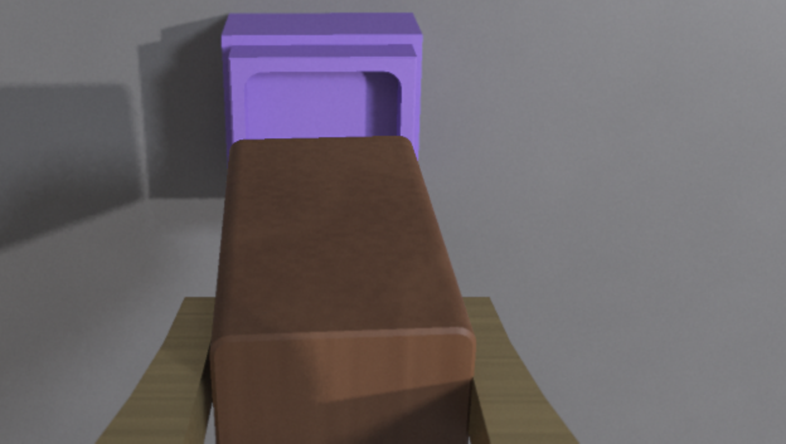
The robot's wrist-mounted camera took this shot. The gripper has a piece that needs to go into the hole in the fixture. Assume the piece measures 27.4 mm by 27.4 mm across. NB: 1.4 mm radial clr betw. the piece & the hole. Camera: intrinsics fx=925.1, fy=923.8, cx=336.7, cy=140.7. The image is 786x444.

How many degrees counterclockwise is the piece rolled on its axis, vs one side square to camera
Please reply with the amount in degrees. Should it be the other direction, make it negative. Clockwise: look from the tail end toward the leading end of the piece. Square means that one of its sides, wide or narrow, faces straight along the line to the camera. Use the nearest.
-5
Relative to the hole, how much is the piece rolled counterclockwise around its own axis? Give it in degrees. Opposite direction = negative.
0
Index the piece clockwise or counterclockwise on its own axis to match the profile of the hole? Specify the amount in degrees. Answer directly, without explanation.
0 degrees
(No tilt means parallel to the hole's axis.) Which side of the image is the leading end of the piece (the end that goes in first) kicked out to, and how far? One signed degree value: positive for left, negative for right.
2°
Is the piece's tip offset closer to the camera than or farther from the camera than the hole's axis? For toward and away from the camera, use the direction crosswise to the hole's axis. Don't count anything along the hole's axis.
closer
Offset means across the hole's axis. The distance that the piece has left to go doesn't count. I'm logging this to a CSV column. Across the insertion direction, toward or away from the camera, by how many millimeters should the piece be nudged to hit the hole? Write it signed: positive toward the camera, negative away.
-4
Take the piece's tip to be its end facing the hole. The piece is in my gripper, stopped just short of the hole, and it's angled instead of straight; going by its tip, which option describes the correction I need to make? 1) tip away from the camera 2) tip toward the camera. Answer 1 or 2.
1
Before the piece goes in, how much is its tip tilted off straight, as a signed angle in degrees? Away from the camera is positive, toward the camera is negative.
-4°
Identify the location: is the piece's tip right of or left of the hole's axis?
left
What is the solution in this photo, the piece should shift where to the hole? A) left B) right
B
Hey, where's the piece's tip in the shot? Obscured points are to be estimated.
(321, 216)
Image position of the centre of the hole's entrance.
(323, 145)
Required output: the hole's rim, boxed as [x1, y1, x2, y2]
[243, 71, 402, 216]
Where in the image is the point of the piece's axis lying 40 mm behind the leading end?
(338, 387)
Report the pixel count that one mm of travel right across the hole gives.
5.1
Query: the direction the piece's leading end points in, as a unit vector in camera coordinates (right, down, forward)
[-0.06, -0.42, 0.91]
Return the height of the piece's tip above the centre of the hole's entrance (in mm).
40 mm
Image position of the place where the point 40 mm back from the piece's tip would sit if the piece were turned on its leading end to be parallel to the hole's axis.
(325, 369)
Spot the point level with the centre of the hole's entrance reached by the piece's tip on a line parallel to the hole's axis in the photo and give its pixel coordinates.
(319, 127)
